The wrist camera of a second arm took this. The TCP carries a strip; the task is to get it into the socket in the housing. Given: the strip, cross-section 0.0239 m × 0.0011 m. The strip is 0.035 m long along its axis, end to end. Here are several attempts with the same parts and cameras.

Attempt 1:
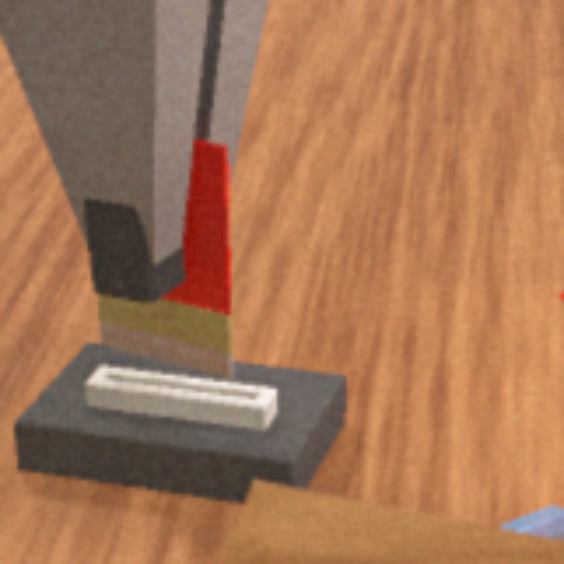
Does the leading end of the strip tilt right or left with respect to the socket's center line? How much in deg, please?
left, 0.5 deg
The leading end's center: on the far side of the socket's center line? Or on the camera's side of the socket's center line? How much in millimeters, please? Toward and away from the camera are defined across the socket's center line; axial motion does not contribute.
0 mm
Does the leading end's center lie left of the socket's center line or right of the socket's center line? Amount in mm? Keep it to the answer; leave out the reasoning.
left, 2 mm
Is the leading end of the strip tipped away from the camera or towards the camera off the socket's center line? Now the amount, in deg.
towards, 1.6 deg
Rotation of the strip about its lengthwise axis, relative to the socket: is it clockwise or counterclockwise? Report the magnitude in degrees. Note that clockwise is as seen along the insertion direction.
clockwise, 14.7 deg
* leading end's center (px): [165, 360]
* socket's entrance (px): [180, 385]
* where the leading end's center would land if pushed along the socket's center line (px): [167, 386]
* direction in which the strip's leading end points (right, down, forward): [0.00, 0.84, 0.54]

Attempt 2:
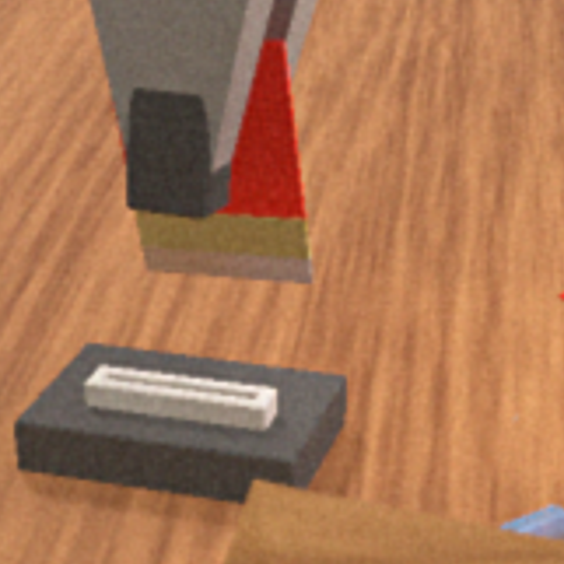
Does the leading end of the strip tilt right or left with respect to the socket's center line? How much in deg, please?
right, 6.5 deg
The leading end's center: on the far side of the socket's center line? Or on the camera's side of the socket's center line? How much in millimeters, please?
camera's side, 17 mm
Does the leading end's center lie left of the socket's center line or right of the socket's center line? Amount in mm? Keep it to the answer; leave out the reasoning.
right, 8 mm
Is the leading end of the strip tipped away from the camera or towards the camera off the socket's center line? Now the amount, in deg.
away, 11.6 deg
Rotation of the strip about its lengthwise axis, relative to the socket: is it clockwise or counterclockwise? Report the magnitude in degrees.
0.0 deg
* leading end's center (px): [229, 275]
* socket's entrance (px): [180, 385]
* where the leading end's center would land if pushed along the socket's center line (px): [234, 437]
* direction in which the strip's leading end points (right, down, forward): [0.11, 0.68, 0.72]

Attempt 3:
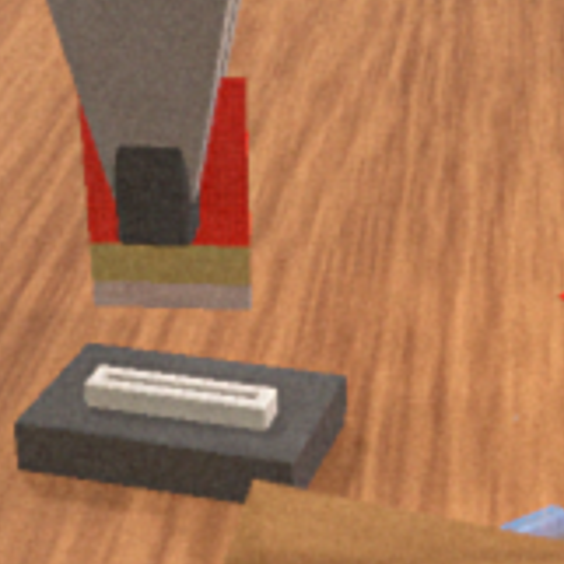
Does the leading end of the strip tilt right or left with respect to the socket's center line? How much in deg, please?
0.0 deg
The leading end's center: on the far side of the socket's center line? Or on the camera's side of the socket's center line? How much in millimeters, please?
far side, 3 mm
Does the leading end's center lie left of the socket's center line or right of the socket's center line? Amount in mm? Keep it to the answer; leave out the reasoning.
left, 1 mm
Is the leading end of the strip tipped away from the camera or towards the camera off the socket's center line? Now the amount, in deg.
0.0 deg
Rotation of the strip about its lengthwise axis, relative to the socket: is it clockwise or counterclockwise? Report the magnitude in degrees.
counterclockwise, 11.8 deg
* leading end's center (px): [172, 306]
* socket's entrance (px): [180, 385]
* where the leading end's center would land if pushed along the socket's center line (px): [176, 375]
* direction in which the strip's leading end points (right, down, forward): [0.01, 0.82, 0.57]

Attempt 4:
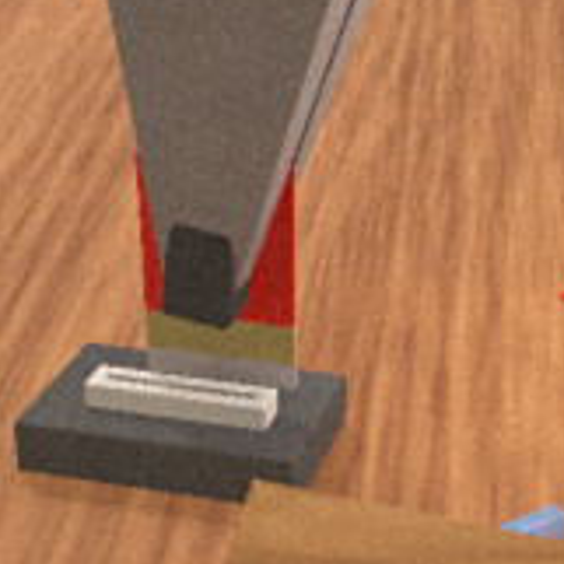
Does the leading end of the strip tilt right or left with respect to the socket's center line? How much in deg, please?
right, 0.1 deg
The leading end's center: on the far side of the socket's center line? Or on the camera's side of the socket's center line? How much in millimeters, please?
far side, 2 mm
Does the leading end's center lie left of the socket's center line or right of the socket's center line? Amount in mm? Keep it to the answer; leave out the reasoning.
right, 6 mm
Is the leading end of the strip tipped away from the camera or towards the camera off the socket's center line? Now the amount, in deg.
away, 0.3 deg
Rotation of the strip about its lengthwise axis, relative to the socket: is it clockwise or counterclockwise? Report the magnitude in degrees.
clockwise, 0.2 deg
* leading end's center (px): [221, 377]
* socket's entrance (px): [180, 385]
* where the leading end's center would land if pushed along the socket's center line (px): [221, 378]
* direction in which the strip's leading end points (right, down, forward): [0.01, 0.82, 0.57]
